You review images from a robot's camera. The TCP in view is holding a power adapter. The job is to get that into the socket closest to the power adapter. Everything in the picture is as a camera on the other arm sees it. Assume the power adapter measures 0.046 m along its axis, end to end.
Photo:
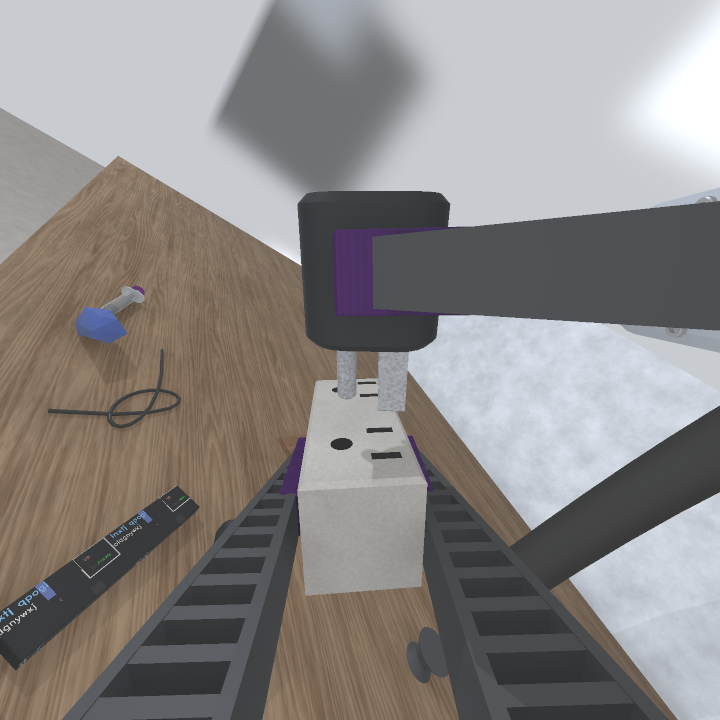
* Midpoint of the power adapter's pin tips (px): (369, 396)
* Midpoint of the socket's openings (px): (363, 442)
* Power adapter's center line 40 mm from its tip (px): (373, 227)
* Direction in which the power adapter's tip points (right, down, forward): [0.00, 0.92, 0.39]
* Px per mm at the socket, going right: 3.7
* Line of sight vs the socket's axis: 59°
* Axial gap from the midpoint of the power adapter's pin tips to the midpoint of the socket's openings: 13.3 mm
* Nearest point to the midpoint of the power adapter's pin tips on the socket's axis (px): (363, 396)
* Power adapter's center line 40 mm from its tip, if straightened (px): (369, 228)
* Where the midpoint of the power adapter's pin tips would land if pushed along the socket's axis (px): (369, 442)

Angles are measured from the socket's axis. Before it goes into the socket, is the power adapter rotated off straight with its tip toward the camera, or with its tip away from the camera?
It's rotated with its tip away from the camera.

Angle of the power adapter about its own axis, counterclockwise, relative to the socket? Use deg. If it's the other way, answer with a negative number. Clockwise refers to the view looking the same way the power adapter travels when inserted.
-7

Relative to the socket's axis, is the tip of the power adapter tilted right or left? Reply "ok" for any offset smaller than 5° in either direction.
ok
